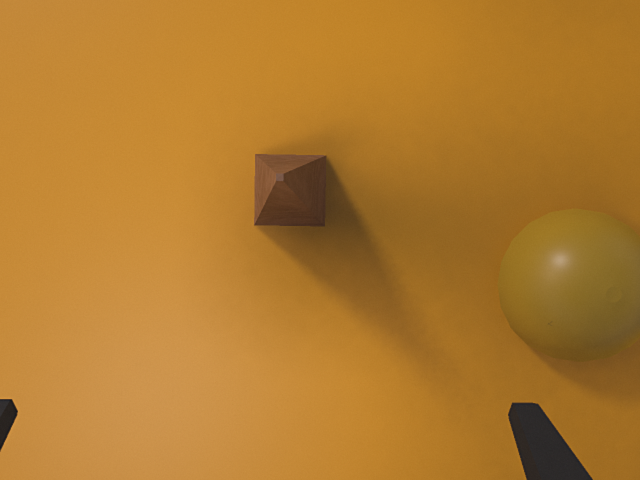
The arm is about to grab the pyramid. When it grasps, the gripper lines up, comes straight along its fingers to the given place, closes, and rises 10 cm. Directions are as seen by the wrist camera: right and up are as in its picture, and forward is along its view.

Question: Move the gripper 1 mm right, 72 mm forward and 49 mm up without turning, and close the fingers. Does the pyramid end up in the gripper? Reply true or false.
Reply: false

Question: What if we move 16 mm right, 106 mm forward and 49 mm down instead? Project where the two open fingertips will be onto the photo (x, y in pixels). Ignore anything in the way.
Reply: (201, 447) and (459, 449)

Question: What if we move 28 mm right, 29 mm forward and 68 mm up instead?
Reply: (183, 108) and (578, 113)

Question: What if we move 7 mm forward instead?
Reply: (31, 396) and (500, 399)
